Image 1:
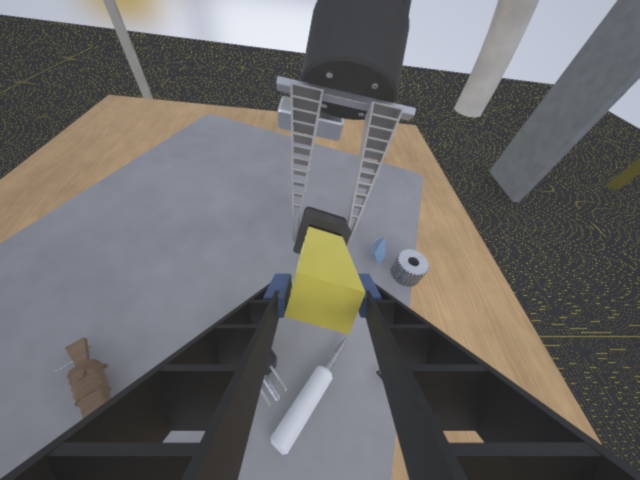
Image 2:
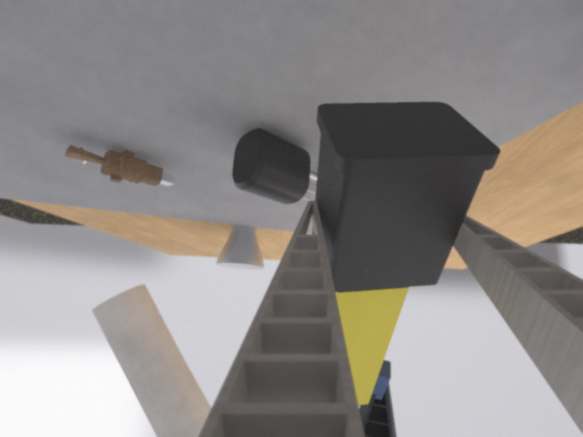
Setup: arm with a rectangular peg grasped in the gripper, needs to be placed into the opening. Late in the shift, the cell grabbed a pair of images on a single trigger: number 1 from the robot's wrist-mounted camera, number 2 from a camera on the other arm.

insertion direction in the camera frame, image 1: [-0.01, -0.24, 0.97]
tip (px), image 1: (321, 243)
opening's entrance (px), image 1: (321, 240)
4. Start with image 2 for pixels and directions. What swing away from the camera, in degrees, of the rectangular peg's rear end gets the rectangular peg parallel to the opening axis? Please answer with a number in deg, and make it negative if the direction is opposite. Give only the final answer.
0
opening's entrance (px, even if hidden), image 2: (370, 255)
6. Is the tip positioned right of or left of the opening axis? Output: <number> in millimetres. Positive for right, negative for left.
-0.1
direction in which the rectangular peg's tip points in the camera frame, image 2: [0.03, -0.78, -0.63]
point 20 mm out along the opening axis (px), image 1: (322, 247)
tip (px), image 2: (366, 271)
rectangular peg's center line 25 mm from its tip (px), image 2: (357, 313)
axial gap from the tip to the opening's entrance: 8.2 mm
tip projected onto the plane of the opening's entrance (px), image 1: (321, 240)
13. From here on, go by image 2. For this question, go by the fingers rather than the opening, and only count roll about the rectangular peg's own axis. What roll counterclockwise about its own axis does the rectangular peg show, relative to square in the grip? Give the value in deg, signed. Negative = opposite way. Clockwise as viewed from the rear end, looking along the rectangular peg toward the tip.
-18
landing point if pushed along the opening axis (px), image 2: (370, 254)
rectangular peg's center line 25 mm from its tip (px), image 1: (322, 253)
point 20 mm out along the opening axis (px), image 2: (362, 292)
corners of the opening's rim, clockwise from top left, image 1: (309, 224), (342, 234), (334, 256), (301, 247)
